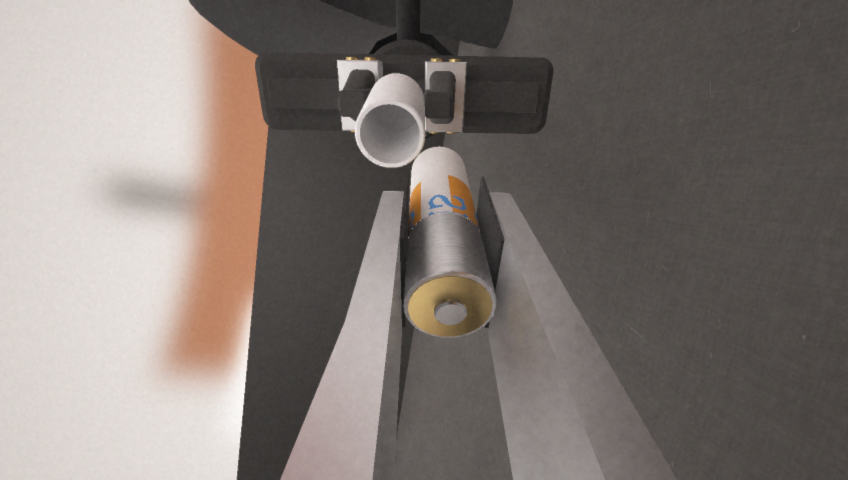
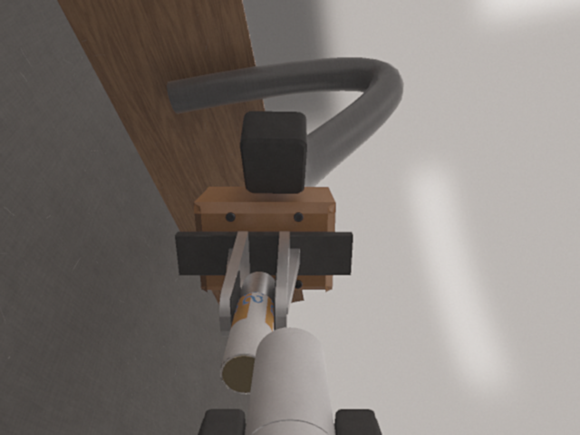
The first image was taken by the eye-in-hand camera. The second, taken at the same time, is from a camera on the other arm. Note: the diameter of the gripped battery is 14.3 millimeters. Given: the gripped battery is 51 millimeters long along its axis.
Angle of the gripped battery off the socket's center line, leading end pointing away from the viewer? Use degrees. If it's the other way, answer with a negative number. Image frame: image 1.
0
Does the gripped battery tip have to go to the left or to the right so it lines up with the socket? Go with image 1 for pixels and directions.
Left
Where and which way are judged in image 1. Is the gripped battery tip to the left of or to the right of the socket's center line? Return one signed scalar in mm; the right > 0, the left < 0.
13
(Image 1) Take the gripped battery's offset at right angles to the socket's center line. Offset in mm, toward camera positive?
-8 mm
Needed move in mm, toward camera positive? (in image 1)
8 mm
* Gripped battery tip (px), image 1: [438, 172]
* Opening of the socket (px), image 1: [390, 135]
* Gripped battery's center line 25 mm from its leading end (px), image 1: [442, 221]
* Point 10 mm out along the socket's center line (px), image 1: [386, 149]
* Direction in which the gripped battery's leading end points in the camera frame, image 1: [0.00, -0.57, 0.82]
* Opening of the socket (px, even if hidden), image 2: [289, 355]
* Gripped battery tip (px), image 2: [244, 375]
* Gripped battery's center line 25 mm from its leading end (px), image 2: [253, 322]
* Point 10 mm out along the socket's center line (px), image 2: [289, 332]
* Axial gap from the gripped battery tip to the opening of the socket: 3 mm
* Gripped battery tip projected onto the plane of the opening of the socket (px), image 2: [243, 382]
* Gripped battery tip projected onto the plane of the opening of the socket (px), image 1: [437, 168]
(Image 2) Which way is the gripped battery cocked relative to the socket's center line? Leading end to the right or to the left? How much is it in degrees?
0°
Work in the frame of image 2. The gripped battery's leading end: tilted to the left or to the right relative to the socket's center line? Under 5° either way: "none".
none
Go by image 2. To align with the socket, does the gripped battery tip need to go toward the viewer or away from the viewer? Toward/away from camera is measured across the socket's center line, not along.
Toward
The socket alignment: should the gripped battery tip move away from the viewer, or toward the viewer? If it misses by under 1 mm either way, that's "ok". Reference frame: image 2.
Toward
